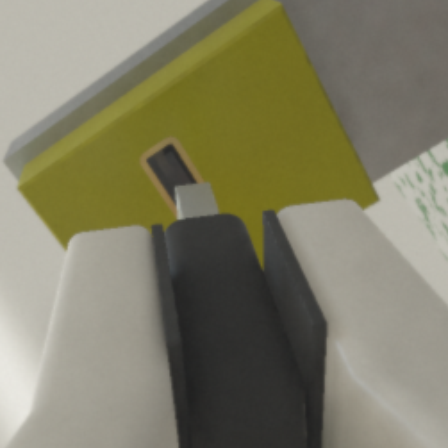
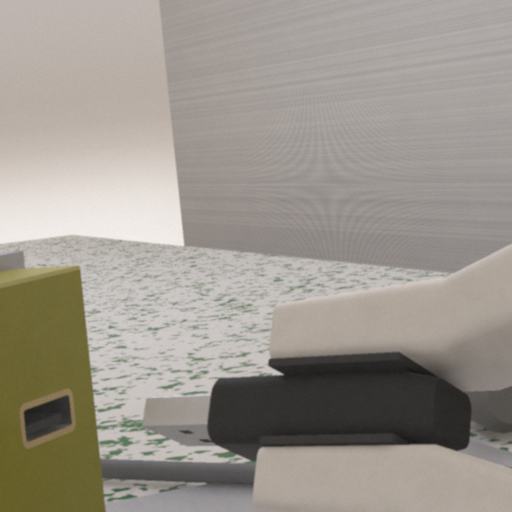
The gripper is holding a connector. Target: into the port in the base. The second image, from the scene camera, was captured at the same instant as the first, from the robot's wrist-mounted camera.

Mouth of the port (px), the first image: (179, 183)
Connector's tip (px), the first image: (195, 226)
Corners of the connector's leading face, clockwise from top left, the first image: (174, 185), (210, 181), (215, 263), (182, 267)
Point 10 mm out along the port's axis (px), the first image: (185, 204)
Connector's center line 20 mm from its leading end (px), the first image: (215, 306)
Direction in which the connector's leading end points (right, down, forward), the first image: [-0.04, -0.58, 0.81]
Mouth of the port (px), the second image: (48, 417)
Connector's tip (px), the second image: (166, 422)
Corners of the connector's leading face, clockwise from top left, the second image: (145, 396), (190, 417), (186, 446), (140, 426)
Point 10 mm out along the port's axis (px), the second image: (102, 417)
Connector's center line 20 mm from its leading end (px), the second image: (282, 418)
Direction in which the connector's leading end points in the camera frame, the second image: [-0.84, 0.11, 0.53]
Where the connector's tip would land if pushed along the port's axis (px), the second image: (50, 422)
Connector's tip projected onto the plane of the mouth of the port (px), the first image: (181, 178)
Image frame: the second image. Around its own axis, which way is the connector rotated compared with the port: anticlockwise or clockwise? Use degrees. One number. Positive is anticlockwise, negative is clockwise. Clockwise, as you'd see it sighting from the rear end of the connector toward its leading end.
-26.7
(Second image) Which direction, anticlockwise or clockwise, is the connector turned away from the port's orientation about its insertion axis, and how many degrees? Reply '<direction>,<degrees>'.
clockwise,26.7
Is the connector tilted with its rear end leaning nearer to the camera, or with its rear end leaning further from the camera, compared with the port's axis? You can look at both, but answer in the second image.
Nearer
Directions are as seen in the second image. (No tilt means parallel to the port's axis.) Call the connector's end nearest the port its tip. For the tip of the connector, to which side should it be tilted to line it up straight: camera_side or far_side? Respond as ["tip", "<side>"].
["tip", "camera_side"]
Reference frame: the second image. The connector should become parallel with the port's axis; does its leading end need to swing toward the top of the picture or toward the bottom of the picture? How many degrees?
1.4° up
